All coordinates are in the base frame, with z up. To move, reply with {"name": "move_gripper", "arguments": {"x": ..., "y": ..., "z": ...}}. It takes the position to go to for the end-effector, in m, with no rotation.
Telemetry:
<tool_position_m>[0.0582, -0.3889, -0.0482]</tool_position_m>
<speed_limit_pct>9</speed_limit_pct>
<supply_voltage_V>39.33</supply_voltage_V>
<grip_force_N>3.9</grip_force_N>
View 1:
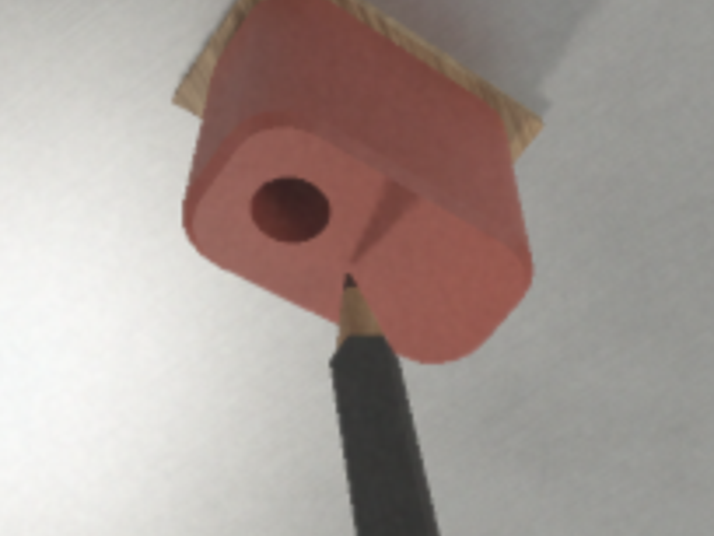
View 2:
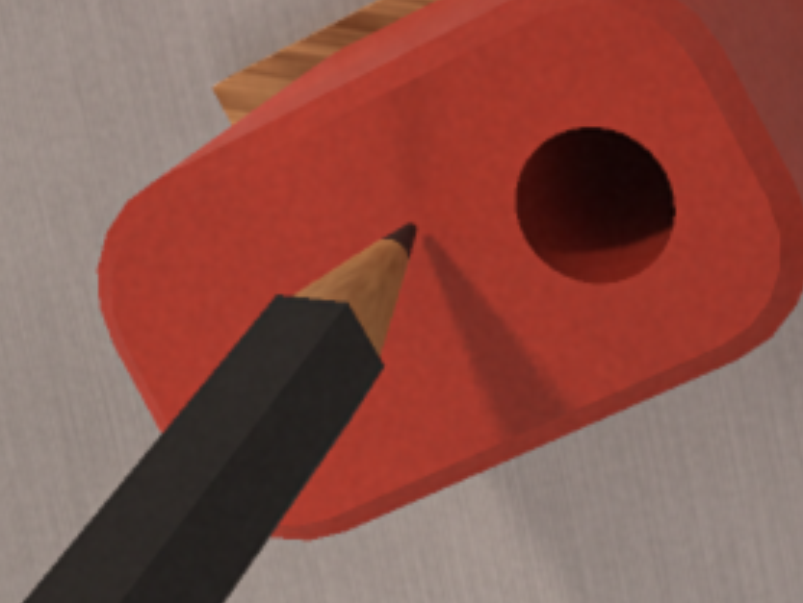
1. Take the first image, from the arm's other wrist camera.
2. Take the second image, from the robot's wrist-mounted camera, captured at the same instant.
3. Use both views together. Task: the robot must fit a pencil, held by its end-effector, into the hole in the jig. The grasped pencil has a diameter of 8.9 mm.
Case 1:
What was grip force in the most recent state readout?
3.9 N
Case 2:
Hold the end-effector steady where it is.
{"name": "move_gripper", "arguments": {"x": 0.0582, "y": -0.3889, "z": -0.0482}}
